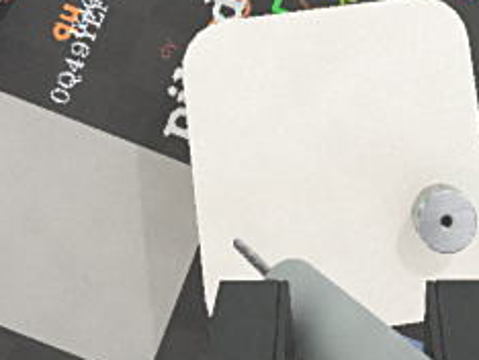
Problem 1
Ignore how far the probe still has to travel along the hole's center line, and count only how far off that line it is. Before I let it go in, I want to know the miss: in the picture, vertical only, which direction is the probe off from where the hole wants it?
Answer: Up

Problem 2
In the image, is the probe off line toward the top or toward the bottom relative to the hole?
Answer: Toward the top

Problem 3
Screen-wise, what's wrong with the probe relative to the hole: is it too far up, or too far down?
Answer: It's too far up on the screen.

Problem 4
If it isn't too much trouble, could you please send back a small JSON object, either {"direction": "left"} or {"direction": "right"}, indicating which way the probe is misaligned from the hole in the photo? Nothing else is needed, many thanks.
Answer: {"direction": "left"}

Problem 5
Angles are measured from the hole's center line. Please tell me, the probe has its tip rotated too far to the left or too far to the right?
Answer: Too far to the left.

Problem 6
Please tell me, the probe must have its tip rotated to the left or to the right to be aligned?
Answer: To the right.

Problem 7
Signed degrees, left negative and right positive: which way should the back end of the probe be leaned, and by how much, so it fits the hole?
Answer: -20°
